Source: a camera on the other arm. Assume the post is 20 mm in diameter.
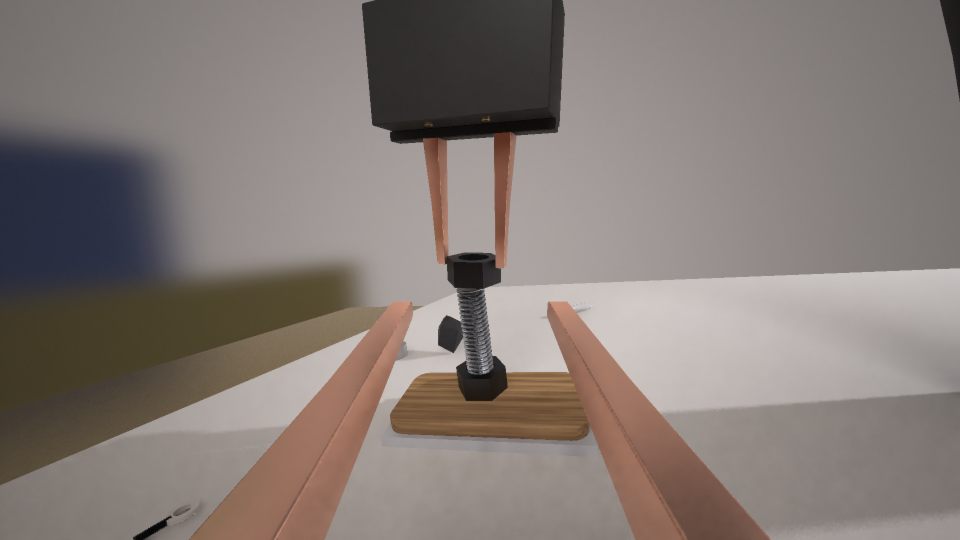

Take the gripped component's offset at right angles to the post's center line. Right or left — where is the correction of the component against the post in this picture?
Left
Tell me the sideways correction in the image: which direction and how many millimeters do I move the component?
Left, 3.0 mm
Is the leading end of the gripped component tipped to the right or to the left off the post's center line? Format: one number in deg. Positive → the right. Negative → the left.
-6.0
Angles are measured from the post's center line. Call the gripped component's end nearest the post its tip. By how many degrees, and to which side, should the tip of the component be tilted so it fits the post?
6.0° to the right
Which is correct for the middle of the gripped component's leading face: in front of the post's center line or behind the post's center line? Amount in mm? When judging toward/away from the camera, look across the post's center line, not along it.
Can't tell exactly from this view: somewhere between 10.0 mm in front and 2.0 mm behind. A closer look or another angle would help.
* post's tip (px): (470, 287)
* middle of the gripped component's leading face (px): (473, 281)
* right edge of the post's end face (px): (483, 285)
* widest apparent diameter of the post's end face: 26 px
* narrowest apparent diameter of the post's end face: 7 px
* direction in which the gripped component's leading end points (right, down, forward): [0.01, 0.97, 0.24]
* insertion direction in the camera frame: [0.12, 0.97, 0.20]
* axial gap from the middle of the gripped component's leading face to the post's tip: 4.0 mm
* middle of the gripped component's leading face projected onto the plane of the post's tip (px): (474, 287)
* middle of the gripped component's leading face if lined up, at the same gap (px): (469, 281)
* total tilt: 6.5°
